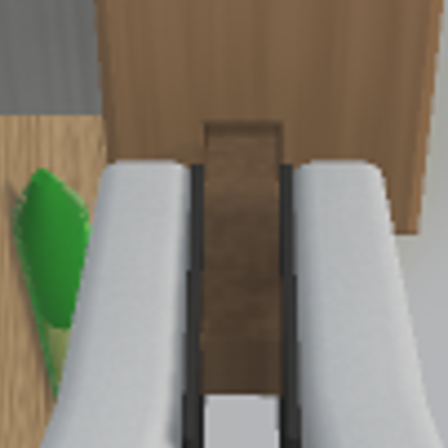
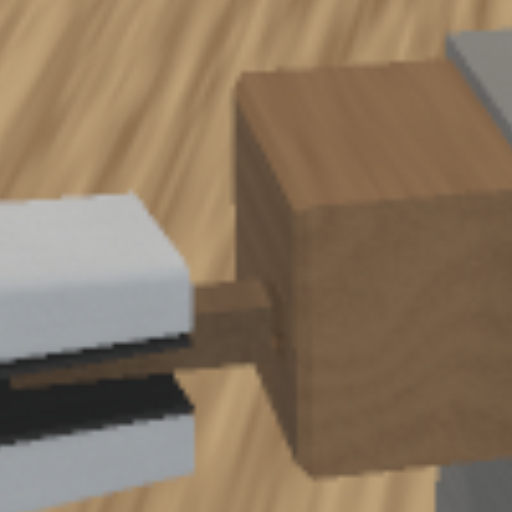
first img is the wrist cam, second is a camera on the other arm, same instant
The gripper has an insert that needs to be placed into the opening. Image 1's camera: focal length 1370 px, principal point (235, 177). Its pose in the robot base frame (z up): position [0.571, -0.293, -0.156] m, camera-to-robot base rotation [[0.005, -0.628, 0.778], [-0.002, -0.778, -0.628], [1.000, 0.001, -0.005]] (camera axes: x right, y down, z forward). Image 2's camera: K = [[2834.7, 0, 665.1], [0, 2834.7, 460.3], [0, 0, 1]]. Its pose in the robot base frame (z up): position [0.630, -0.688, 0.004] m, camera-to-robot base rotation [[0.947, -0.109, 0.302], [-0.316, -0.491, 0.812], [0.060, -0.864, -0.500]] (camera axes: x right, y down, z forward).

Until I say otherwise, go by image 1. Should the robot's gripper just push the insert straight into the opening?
Yes. It's lined up and straight, so push it straight in.

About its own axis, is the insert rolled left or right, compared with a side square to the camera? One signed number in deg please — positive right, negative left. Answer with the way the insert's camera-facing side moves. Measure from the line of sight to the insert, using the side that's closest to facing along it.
0
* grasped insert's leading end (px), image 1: (242, 162)
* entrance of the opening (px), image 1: (242, 155)
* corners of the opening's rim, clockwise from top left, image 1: (204, 125), (279, 125), (278, 184), (205, 184)
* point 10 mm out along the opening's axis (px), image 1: (242, 213)
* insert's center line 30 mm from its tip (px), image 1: (241, 362)
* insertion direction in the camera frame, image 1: [0.00, -0.63, 0.78]
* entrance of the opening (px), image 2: (275, 319)
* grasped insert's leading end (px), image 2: (265, 320)
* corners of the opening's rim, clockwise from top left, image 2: (268, 273), (282, 304), (283, 365), (269, 333)
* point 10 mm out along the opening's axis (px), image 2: (193, 327)
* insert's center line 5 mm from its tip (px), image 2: (224, 324)
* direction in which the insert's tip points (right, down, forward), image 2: [0.95, -0.11, 0.30]
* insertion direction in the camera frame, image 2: [0.95, -0.11, 0.30]
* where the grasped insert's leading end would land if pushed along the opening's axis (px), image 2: (275, 319)
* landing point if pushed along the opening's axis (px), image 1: (242, 155)

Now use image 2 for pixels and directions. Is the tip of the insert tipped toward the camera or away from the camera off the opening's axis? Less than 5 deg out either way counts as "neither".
neither
